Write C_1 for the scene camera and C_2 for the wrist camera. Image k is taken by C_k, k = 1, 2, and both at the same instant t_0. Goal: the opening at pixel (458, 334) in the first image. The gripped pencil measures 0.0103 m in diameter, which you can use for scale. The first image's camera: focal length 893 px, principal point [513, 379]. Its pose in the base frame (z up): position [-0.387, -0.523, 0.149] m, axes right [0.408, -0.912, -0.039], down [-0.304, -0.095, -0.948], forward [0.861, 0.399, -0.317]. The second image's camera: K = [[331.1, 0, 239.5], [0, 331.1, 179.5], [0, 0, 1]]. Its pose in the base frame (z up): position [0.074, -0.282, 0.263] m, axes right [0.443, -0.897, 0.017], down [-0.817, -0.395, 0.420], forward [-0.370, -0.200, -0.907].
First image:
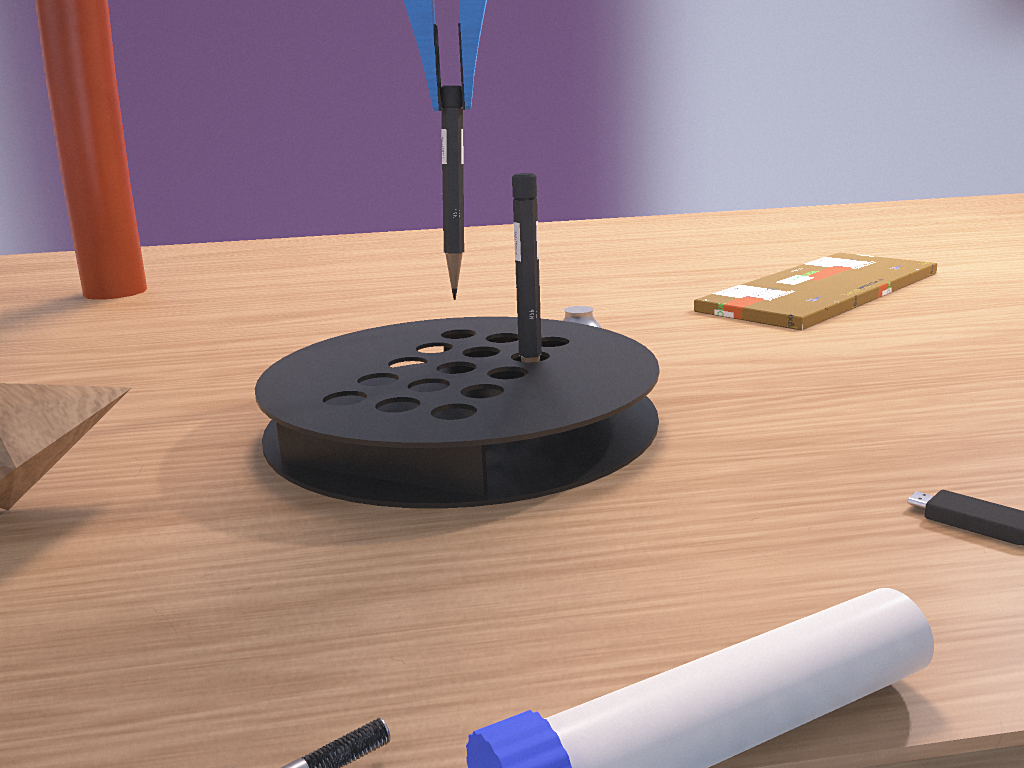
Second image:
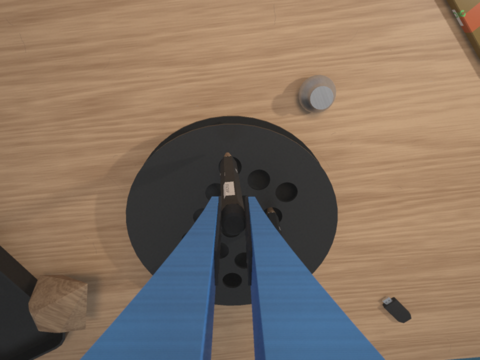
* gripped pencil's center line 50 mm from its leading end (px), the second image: [229, 178]
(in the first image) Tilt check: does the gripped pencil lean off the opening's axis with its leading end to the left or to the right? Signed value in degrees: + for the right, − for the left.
-3
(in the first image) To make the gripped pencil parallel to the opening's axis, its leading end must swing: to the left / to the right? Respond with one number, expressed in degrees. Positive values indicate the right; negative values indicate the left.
3
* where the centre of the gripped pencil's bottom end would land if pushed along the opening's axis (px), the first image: [456, 325]
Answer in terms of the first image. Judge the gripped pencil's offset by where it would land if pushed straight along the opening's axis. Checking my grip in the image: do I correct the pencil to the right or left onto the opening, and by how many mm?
Right, 0.9 mm
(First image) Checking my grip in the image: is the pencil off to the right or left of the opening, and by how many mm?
Left, 0.9 mm
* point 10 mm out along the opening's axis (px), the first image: [457, 314]
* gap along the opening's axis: 13.3 mm
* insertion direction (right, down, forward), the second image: [-0.02, -0.42, 0.91]
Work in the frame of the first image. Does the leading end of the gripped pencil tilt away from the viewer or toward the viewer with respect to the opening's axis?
toward
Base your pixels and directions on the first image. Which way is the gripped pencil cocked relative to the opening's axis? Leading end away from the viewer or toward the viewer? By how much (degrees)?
toward, 3°
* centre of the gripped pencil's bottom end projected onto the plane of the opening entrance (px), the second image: [227, 145]
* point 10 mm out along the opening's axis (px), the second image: [229, 172]
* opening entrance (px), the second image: [230, 167]
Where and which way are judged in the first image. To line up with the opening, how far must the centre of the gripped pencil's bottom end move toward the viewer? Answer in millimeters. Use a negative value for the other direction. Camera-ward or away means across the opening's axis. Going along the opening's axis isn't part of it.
17.0
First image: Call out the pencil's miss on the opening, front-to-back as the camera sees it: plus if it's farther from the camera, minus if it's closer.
+17.0 mm
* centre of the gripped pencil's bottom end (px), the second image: [227, 152]
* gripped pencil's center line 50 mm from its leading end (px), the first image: [453, 199]
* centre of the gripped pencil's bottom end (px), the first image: [454, 299]
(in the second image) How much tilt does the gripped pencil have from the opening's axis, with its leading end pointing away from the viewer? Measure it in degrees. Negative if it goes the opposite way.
3
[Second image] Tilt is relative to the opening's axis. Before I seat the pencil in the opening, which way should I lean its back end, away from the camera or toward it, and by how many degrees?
Away from the camera, by 3 degrees.
